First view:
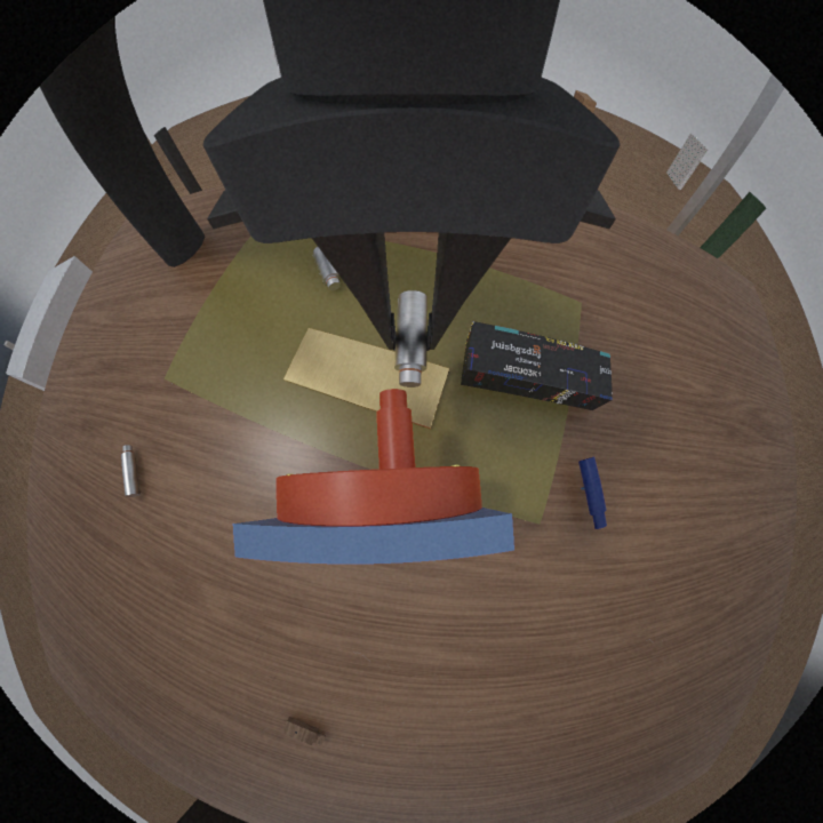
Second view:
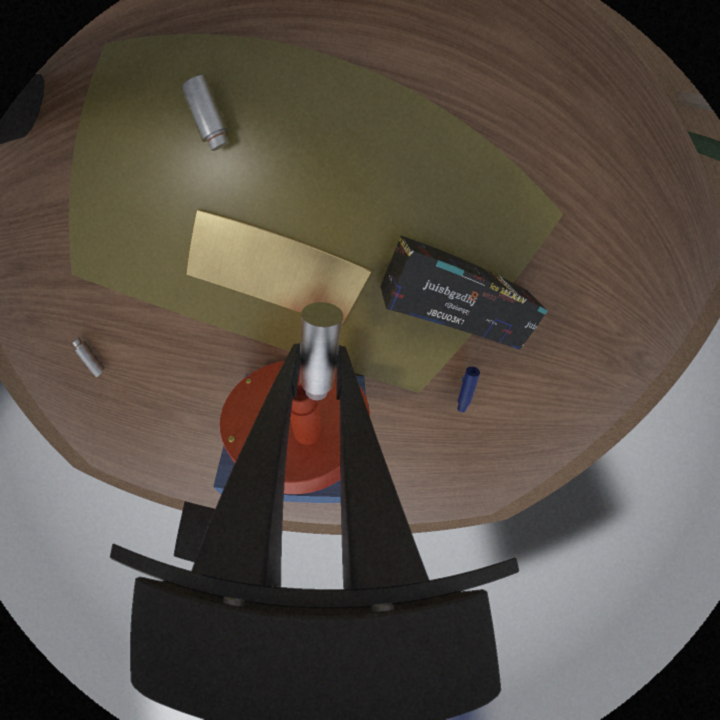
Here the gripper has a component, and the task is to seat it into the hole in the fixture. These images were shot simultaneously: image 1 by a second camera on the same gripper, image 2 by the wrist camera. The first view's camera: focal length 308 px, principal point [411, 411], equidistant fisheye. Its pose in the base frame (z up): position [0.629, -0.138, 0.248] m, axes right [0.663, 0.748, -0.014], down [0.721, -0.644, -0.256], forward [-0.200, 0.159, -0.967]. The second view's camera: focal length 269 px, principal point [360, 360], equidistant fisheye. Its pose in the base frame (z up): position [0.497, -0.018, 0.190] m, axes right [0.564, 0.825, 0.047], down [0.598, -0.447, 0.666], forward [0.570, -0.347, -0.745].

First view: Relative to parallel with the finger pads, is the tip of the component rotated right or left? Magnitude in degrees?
1.8° left

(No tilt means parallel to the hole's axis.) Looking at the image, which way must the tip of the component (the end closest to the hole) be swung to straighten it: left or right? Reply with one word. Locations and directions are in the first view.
right

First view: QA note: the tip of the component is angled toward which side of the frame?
Left

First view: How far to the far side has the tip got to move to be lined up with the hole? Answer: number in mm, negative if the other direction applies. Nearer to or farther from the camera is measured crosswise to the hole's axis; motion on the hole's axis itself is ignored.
2.7

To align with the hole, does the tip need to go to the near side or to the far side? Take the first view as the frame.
Far side

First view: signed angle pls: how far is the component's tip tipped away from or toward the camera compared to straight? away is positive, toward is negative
+4.3°

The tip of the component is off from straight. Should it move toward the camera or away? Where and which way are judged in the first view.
toward

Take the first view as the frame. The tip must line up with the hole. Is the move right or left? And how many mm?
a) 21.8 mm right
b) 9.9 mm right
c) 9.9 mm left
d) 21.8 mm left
c

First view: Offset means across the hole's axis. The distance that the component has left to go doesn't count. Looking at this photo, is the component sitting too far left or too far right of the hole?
It's sitting too far right.
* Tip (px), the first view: [409, 384]
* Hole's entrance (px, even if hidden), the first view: [392, 393]
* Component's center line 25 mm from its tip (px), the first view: [411, 343]
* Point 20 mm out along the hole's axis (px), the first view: [391, 361]
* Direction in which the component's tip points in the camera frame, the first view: [-0.03, 0.98, -0.19]
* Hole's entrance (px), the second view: [300, 392]
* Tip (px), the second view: [316, 391]
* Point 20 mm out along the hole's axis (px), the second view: [297, 368]
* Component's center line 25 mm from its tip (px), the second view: [318, 362]
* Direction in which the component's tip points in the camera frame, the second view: [-0.16, 0.69, 0.70]
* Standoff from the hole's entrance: 3.6 mm
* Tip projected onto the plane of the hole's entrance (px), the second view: [316, 395]
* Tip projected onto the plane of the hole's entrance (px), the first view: [410, 390]

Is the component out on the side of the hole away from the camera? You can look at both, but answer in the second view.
No

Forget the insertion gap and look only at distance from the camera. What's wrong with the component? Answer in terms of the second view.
Too close to the camera.
